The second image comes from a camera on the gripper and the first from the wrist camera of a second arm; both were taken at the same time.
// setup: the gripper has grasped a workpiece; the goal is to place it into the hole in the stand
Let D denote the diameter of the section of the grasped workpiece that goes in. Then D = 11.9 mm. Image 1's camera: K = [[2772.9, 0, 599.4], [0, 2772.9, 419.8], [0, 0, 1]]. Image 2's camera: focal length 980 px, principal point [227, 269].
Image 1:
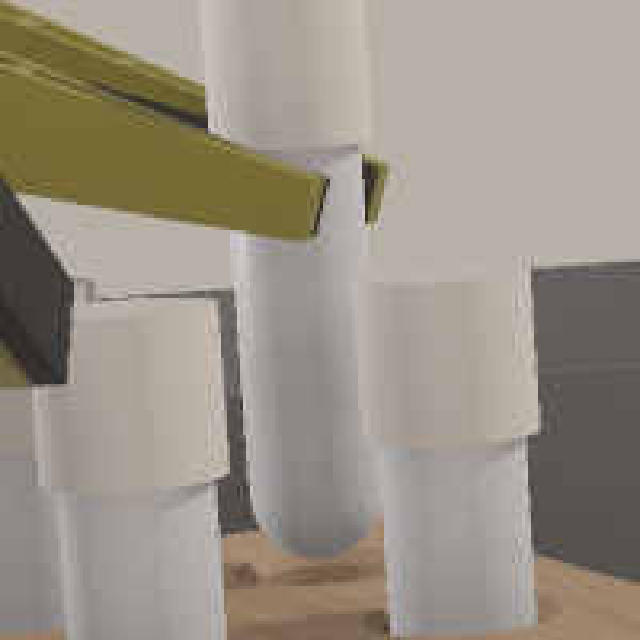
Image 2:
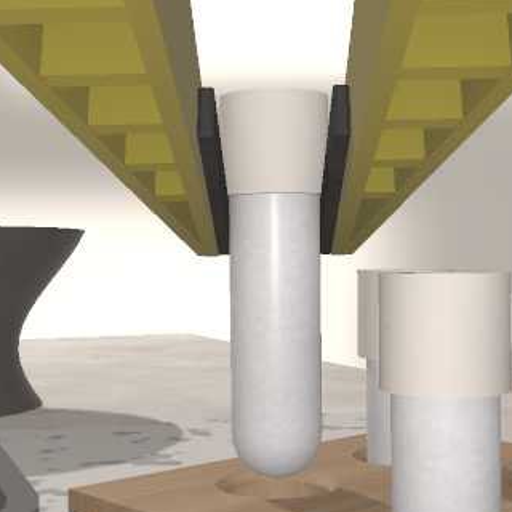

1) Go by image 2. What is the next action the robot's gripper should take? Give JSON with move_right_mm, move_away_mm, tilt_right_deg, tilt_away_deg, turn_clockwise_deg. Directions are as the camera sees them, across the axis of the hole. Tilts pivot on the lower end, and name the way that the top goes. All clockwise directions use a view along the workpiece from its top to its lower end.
{"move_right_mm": 0.0, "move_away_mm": 0.2, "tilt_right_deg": 0, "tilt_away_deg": 0, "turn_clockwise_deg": 0}
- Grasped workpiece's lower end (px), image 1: [321, 555]
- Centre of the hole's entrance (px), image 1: [324, 566]
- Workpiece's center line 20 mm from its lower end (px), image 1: [305, 335]
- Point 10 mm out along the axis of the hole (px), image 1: [316, 457]
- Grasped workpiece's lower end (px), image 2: [277, 476]
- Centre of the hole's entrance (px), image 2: [277, 483]
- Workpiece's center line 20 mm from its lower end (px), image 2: [275, 324]
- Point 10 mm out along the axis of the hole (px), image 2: [276, 407]
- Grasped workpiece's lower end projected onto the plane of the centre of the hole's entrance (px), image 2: [277, 483]
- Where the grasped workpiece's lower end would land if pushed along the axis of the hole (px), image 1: [322, 566]
